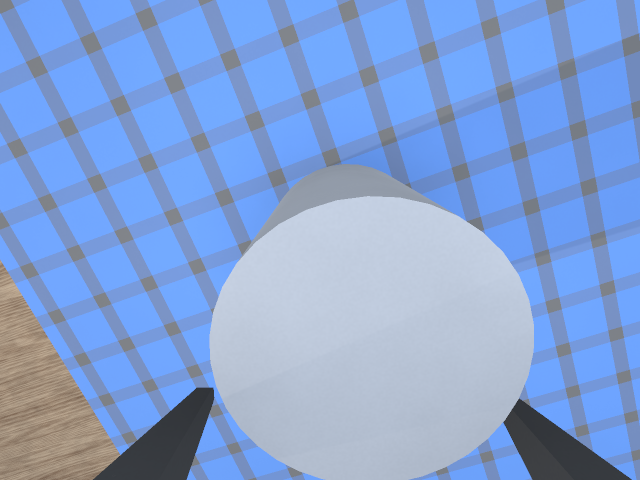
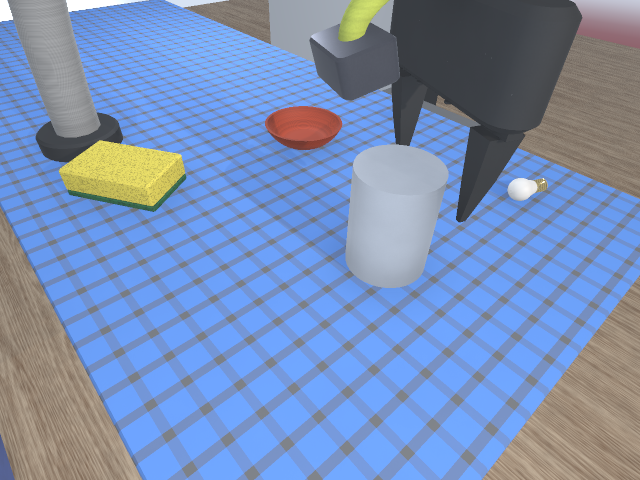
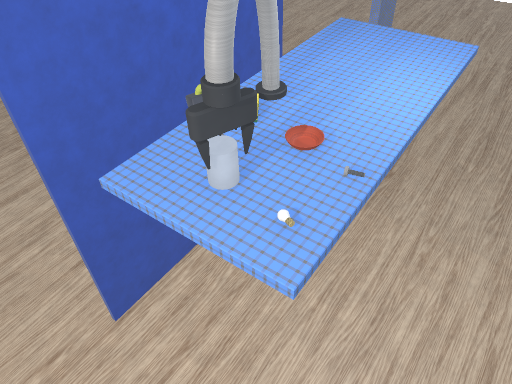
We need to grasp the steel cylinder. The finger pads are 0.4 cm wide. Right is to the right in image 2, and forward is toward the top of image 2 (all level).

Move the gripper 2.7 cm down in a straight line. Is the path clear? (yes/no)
yes
